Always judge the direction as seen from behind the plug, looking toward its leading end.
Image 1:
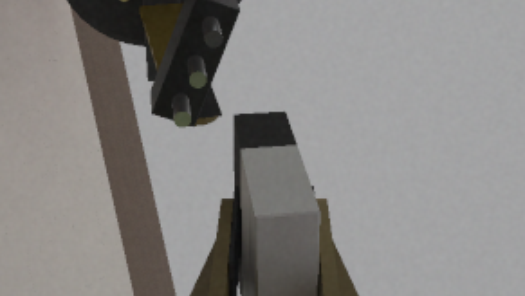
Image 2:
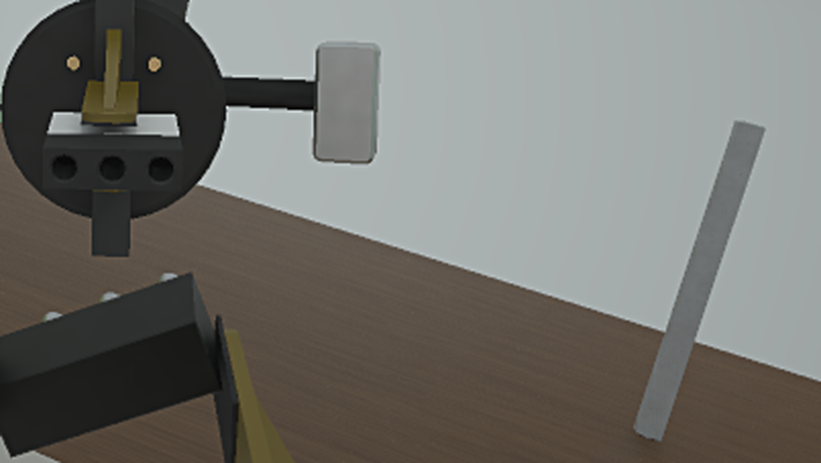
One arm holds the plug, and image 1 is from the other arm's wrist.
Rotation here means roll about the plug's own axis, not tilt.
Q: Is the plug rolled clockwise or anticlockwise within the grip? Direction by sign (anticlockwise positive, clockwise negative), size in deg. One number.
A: 21.9
